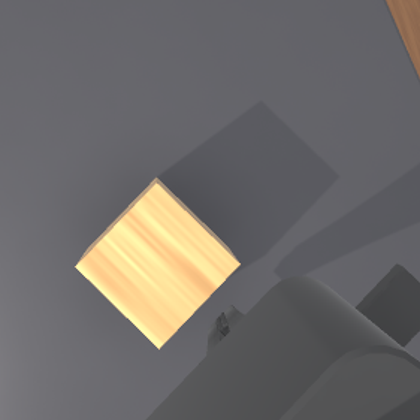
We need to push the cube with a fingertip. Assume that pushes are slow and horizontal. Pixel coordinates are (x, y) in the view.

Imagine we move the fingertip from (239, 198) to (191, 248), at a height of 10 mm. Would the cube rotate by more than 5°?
Yes
